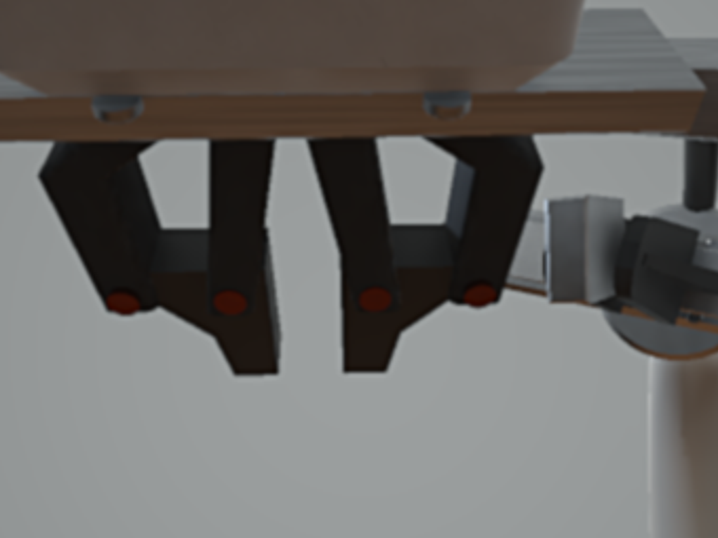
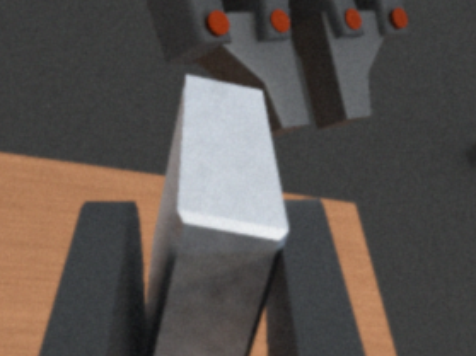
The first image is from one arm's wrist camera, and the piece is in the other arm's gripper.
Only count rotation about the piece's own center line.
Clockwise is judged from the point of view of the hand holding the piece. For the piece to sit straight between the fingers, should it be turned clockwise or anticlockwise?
anticlockwise

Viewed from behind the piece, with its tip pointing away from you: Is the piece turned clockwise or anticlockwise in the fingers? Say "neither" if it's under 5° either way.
clockwise

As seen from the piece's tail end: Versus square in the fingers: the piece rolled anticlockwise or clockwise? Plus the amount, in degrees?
clockwise, 13°

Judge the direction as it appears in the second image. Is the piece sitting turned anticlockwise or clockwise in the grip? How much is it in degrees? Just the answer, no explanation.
clockwise, 13°
